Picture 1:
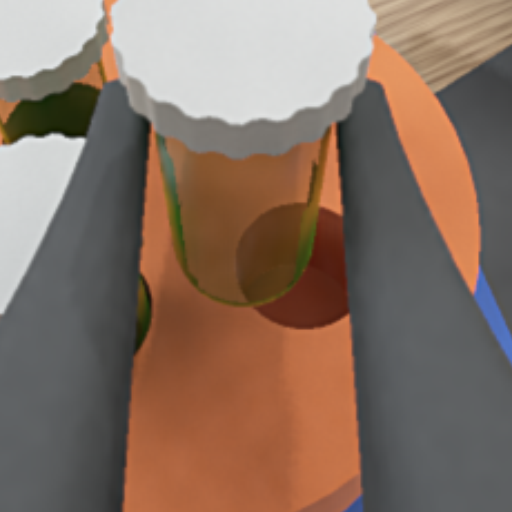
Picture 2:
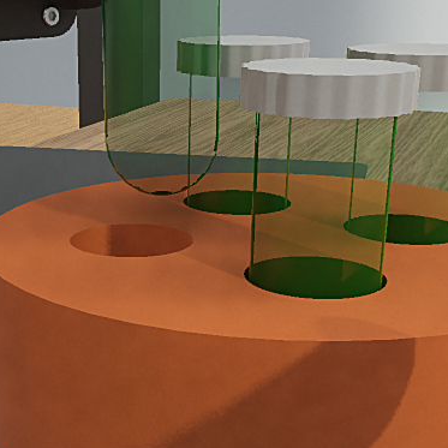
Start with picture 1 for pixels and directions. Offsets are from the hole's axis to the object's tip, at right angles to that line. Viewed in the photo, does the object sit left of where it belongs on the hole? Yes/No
Yes

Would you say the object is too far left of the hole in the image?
Yes

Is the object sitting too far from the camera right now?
No

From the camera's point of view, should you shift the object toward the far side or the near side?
The far side

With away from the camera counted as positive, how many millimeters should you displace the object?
3.9 mm
